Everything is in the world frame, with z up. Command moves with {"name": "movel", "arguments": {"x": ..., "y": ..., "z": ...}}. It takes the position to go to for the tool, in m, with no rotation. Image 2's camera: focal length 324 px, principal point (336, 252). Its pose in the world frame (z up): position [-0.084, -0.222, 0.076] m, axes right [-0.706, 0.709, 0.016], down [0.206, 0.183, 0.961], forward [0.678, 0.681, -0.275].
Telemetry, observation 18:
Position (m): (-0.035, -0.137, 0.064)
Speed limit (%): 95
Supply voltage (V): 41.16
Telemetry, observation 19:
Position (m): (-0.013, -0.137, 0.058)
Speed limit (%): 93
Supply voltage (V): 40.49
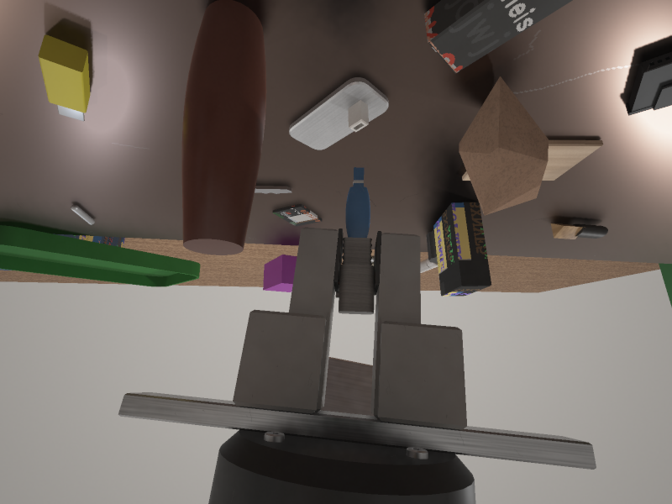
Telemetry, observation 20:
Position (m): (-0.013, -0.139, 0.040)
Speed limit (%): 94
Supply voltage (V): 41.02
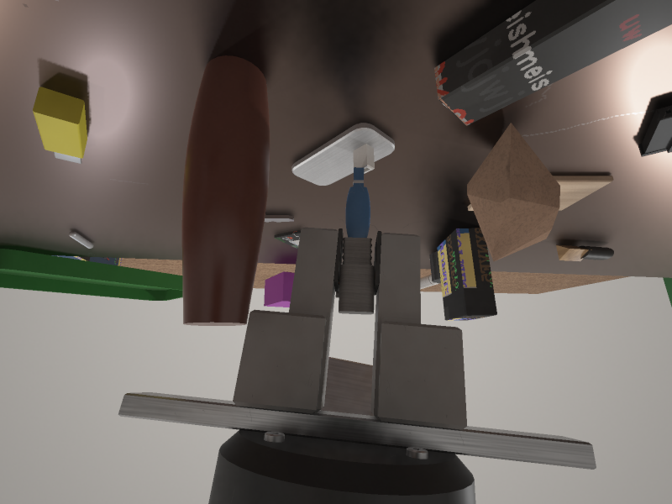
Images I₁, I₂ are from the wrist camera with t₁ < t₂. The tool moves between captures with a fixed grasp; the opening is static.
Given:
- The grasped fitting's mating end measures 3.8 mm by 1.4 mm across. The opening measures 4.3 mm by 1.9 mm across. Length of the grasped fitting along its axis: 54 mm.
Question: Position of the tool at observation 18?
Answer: (-0.035, -0.137, 0.064)
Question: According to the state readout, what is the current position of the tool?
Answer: (-0.013, -0.139, 0.040)
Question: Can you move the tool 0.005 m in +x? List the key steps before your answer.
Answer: Now at (-0.013, -0.139, 0.040)
Move by (0.005, 0.000, 0.000)
x: -0.013 + 0.005 = -0.008
y: -0.139 + 0.000 = -0.139
z: 0.040 + 0.000 = 0.040
Answer: {"name": "movel", "arguments": {"x": -0.008, "y": -0.139, "z": 0.040}}
